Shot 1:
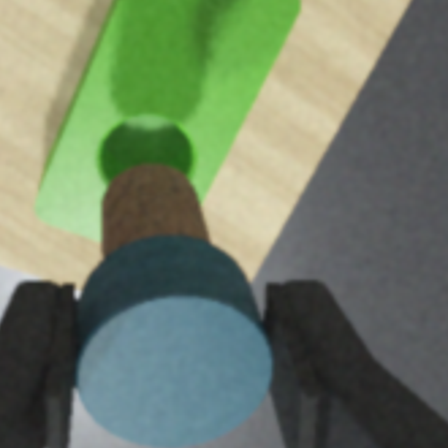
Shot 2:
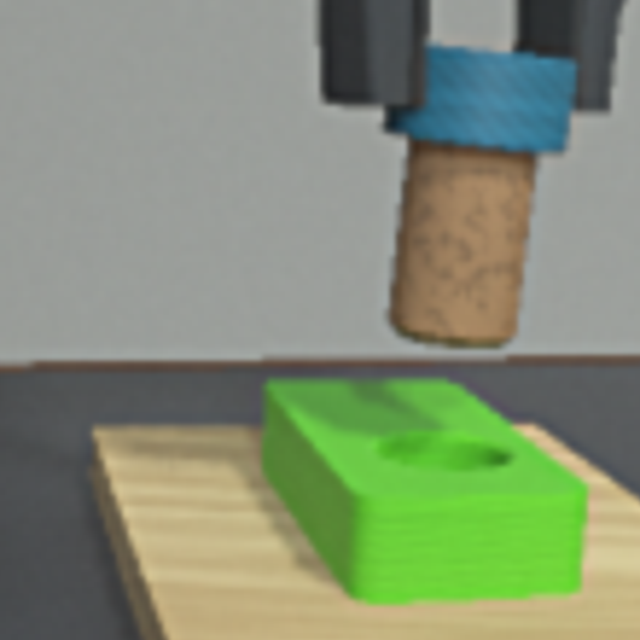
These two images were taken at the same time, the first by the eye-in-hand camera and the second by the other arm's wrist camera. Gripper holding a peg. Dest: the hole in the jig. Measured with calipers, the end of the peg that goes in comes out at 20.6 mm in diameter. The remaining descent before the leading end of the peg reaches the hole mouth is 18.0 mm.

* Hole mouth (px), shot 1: (146, 159)
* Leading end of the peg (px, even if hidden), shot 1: (149, 202)
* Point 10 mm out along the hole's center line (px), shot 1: (148, 182)
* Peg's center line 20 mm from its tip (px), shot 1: (158, 264)
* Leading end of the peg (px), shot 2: (450, 339)
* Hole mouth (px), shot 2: (442, 449)
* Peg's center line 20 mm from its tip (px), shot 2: (464, 214)
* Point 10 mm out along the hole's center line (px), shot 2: (446, 389)
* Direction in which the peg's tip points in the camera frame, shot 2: [-0.14, 0.98, 0.15]
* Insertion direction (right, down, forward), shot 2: [-0.10, 0.98, 0.19]
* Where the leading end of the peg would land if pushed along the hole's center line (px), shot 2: (442, 449)
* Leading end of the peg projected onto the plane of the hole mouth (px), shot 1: (146, 159)
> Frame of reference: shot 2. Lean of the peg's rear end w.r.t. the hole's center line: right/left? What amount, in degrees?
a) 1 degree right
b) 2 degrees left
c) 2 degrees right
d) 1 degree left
c
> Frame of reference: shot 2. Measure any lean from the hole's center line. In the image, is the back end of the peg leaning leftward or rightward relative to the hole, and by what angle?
Rightward, 2°
